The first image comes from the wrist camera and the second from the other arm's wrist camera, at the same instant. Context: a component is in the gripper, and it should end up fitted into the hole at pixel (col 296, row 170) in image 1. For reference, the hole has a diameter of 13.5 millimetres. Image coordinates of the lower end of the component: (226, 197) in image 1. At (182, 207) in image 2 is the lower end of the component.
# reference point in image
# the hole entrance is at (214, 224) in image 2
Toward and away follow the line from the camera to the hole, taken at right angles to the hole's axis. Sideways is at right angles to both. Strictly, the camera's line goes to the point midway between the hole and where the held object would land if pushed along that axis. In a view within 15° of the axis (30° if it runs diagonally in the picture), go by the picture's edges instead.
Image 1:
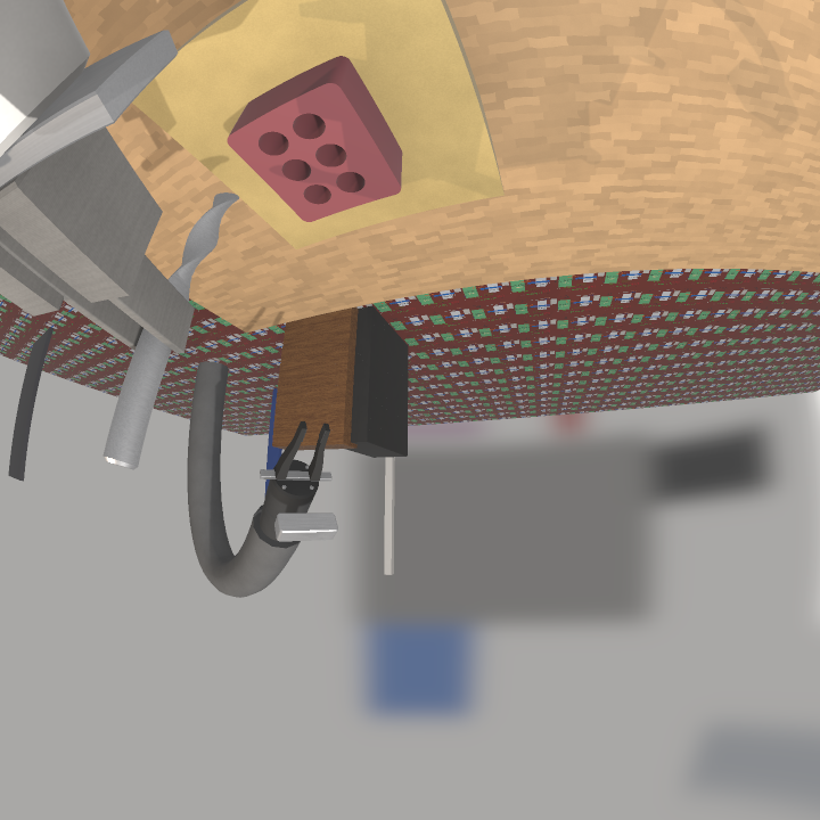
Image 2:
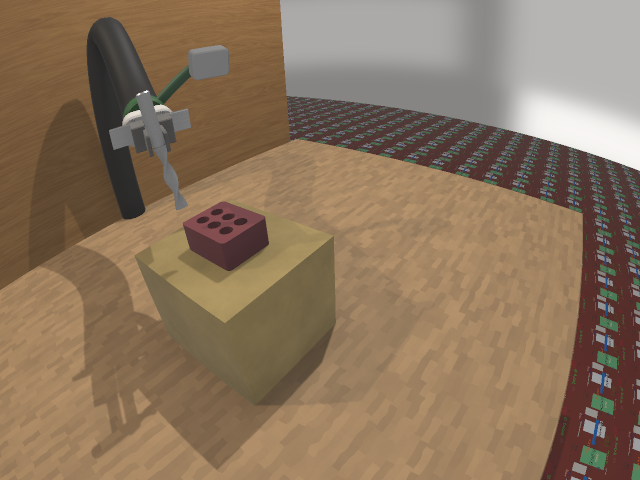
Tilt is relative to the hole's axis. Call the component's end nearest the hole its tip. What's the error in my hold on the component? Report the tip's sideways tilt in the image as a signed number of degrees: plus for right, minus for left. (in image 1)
7°
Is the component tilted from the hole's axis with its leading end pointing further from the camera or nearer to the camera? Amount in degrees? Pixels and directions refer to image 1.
0°
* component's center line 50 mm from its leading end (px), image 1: (176, 293)
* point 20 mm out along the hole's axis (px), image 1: (287, 199)
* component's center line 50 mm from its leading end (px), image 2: (163, 157)
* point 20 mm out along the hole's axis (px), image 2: (209, 206)
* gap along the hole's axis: 23 mm
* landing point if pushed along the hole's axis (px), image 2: (187, 229)
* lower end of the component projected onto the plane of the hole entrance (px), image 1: (241, 163)
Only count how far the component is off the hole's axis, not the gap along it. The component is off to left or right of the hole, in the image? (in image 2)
Left
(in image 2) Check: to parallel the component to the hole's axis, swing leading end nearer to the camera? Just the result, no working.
no
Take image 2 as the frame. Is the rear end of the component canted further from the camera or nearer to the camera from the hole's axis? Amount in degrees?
further, 3°
